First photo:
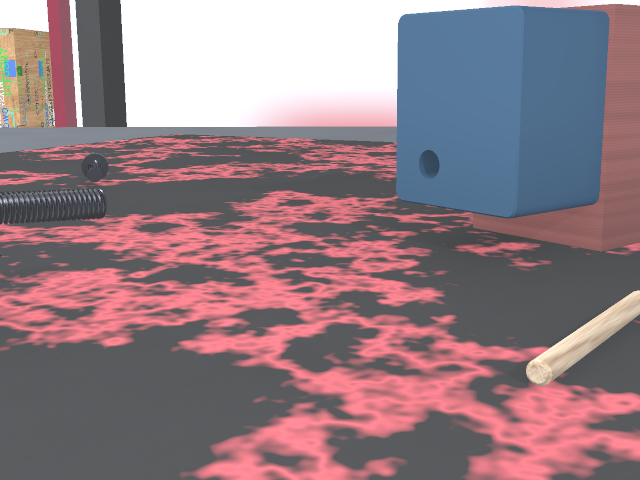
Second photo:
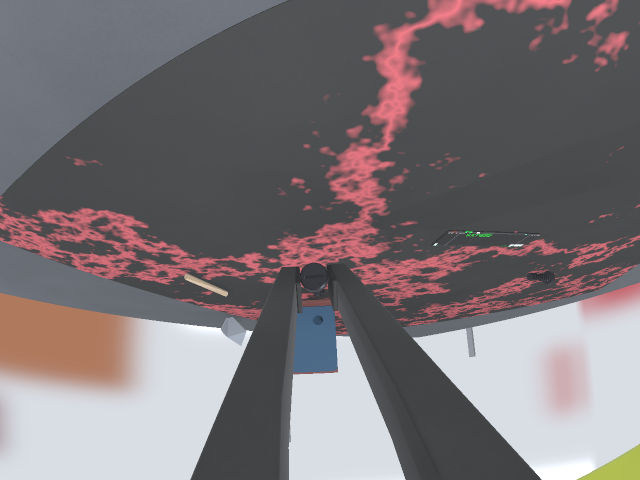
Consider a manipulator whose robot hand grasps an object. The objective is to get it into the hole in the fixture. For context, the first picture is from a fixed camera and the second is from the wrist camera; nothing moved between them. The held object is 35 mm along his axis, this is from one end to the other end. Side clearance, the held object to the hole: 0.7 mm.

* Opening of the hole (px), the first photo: (428, 164)
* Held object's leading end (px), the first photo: (101, 203)
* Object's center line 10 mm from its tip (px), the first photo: (51, 205)
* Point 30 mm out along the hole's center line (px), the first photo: (337, 173)
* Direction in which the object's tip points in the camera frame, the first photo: [0.76, -0.07, 0.65]
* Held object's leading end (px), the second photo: (318, 290)
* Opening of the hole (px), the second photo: (317, 320)
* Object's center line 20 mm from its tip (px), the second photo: (316, 283)
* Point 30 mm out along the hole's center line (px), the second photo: (317, 313)
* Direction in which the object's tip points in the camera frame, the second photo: [0.05, 0.31, 0.95]
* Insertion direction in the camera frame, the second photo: [0.01, 0.37, 0.93]
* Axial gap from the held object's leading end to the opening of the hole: 87.9 mm
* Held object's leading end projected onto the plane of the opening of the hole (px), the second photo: (319, 318)
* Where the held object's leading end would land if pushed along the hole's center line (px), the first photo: (424, 169)
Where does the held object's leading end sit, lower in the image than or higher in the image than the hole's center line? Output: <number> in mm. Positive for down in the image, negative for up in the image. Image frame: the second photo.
-1.5
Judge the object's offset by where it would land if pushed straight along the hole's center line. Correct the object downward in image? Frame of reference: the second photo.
Yes
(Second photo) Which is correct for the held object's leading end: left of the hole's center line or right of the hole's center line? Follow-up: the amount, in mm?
1.4 mm right
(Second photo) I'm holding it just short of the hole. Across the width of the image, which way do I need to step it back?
To the left.
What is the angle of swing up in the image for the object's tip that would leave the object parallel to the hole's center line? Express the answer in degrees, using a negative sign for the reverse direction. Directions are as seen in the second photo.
-4
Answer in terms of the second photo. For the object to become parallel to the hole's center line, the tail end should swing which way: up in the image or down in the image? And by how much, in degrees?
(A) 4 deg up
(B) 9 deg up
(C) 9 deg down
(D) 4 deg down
A
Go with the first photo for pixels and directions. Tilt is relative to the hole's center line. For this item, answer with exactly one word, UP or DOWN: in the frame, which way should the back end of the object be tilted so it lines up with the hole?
DOWN
